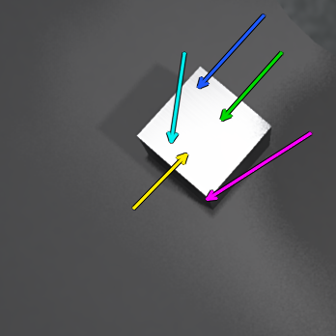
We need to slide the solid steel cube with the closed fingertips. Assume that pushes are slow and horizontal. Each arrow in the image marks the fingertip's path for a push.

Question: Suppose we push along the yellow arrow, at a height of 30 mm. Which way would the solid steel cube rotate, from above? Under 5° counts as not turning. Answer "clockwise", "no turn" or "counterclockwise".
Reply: no turn
